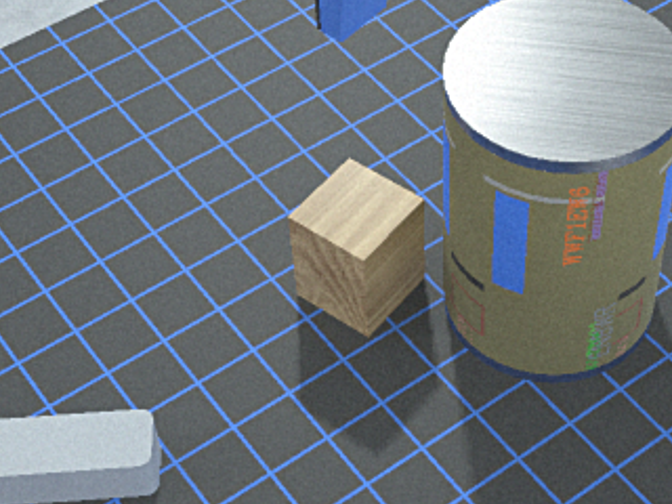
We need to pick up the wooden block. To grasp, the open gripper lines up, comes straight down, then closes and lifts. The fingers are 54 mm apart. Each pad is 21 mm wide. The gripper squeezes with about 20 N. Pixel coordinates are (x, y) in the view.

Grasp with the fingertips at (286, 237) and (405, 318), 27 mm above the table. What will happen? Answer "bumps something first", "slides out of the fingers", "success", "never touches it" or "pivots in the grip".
success
